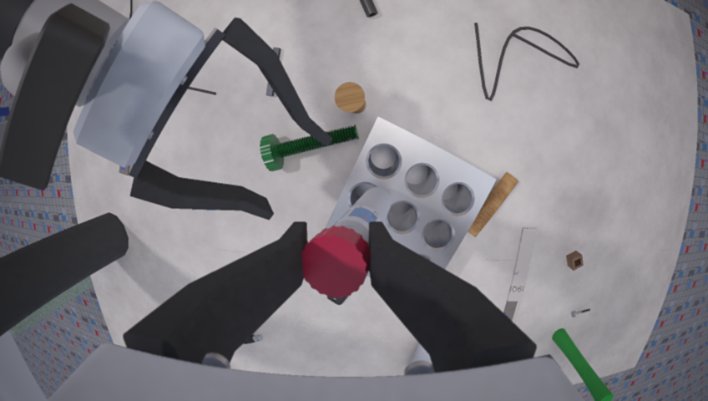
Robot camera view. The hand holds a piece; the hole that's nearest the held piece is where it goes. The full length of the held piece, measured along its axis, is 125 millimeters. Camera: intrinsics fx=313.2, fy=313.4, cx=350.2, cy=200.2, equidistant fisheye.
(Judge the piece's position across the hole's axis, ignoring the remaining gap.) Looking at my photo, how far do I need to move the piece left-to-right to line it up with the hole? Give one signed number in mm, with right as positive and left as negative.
-10.1 mm

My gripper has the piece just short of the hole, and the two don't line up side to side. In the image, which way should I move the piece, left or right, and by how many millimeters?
Left, 10.1 mm

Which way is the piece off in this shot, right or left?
It's off to the right.

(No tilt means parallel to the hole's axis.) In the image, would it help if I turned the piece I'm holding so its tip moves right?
No

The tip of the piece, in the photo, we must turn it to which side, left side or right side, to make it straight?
left

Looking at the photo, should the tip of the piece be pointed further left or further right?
It should be pointed further left.

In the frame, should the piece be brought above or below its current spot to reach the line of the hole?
Below

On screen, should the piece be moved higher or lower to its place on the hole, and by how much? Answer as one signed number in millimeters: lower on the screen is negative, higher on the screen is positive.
-2.5 mm

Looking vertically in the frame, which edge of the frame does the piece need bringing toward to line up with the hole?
The bottom edge
